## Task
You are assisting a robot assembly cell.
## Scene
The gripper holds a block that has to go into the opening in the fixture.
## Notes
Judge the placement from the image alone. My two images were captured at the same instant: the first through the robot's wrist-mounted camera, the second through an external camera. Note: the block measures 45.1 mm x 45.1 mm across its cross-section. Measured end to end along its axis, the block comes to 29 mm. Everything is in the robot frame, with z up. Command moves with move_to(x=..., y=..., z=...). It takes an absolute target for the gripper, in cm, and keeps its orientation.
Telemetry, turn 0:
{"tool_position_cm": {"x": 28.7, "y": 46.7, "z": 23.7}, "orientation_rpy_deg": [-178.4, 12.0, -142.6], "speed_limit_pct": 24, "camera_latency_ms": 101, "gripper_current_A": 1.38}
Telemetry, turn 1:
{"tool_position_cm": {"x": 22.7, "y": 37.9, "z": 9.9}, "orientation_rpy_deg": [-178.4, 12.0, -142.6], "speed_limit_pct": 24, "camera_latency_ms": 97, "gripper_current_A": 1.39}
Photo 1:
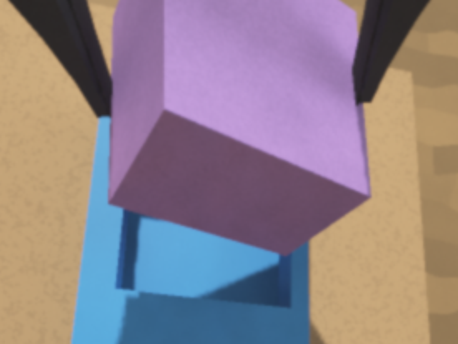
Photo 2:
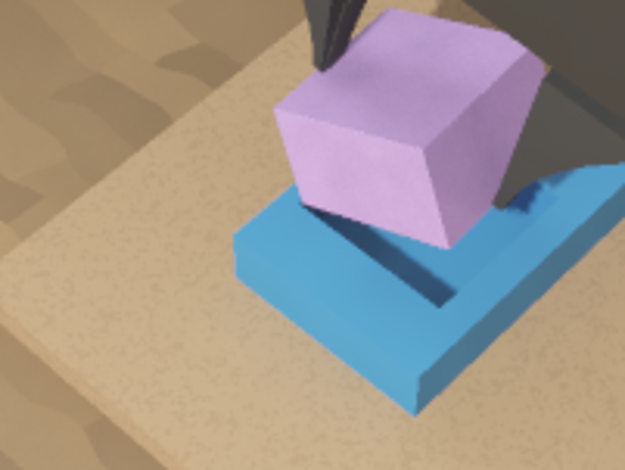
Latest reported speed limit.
24%
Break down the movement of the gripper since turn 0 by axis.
{"x": -6.0, "y": -8.8, "z": -13.8}
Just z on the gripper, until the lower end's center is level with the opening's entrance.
move_to(x=22.7, y=37.9, z=7.8)
